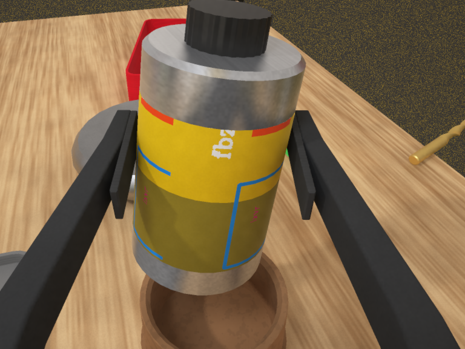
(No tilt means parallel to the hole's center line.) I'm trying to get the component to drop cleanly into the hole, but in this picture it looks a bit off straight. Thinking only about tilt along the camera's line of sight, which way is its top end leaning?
Away from the camera

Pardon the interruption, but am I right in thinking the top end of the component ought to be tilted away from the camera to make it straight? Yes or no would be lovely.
No

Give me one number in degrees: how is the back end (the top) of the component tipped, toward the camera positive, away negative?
-5°

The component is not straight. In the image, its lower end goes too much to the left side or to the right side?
left

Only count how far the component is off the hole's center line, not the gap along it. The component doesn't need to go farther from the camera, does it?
No, it doesn't.

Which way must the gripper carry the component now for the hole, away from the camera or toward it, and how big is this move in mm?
Toward the camera, 1.1 mm.

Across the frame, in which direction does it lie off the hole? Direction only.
left
